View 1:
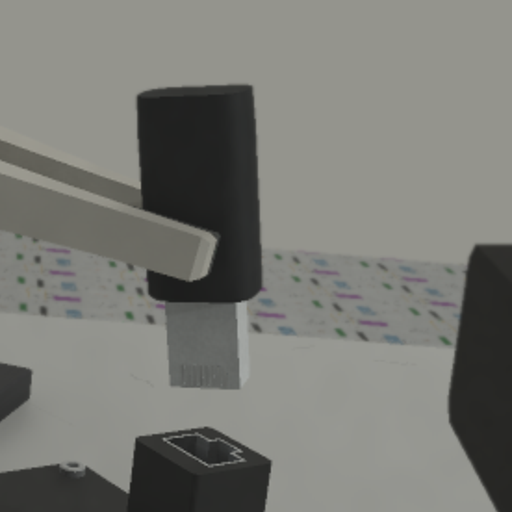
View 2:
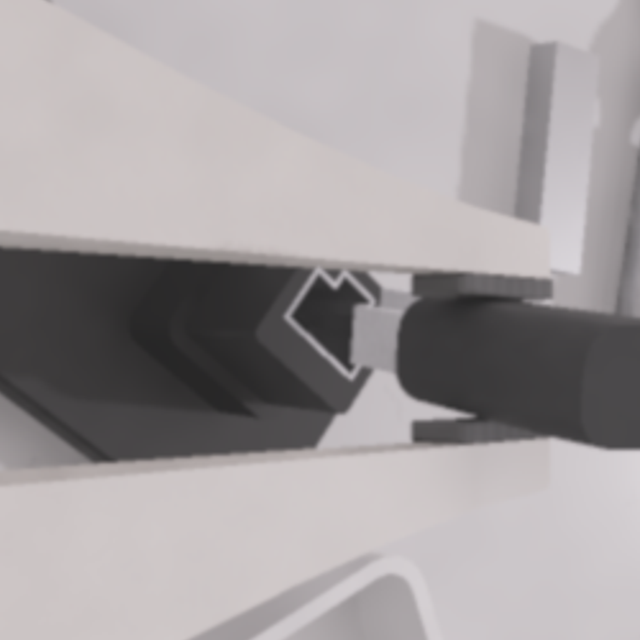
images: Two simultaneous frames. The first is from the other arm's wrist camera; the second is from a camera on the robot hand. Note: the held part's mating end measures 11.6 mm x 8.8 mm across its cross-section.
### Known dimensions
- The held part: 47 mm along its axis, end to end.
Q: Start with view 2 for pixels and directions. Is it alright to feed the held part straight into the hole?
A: Not yet. Tilt the held part's tail end 4 deg up in the image and 9 deg away from the camera, pivoting on its tip. Twist it 37 deg clockwise, as seen from its tail end. Shift the held part 0.9 mm up in the image. Then push it straight in.
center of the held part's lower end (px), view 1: (210, 382)
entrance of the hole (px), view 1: (203, 449)
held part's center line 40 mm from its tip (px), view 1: (196, 138)
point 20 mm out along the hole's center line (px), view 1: (218, 334)
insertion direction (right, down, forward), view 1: [-0.09, 0.96, 0.27]
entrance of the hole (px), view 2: (334, 324)
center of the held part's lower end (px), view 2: (396, 335)
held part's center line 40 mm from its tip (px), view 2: (607, 378)
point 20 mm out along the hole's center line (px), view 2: (441, 330)
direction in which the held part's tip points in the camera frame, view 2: [-0.59, -0.11, 0.80]
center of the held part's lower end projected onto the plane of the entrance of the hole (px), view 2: (333, 331)
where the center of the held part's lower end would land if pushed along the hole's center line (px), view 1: (201, 451)
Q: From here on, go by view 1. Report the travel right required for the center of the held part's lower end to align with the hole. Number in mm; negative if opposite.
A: 0.3
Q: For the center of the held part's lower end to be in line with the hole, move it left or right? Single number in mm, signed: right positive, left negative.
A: 0.3
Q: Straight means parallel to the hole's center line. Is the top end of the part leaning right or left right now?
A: Left
